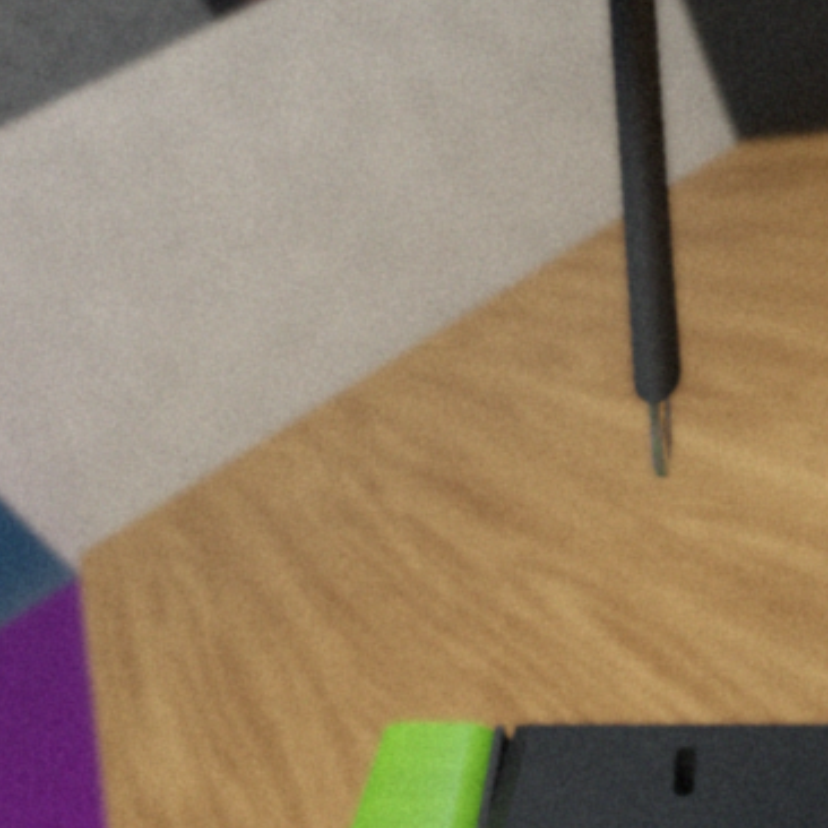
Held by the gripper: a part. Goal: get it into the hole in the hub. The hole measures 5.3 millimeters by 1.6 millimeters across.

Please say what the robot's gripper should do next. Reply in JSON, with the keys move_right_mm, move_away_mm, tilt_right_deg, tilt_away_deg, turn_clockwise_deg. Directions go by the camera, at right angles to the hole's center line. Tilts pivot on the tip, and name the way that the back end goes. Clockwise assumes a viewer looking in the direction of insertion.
{"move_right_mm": 0.0, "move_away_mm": -0.1, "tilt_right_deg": 0, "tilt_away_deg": 0, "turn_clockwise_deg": 0}

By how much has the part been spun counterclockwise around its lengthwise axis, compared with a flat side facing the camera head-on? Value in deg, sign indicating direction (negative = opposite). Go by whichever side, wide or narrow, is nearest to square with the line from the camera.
-6

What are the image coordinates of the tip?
[663, 462]

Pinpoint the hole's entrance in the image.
[684, 770]

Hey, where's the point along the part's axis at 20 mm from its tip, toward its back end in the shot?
[639, 98]

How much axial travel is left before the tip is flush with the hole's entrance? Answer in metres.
0.0270 m

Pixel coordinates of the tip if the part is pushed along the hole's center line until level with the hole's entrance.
[684, 770]

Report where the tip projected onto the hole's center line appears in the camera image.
[664, 463]
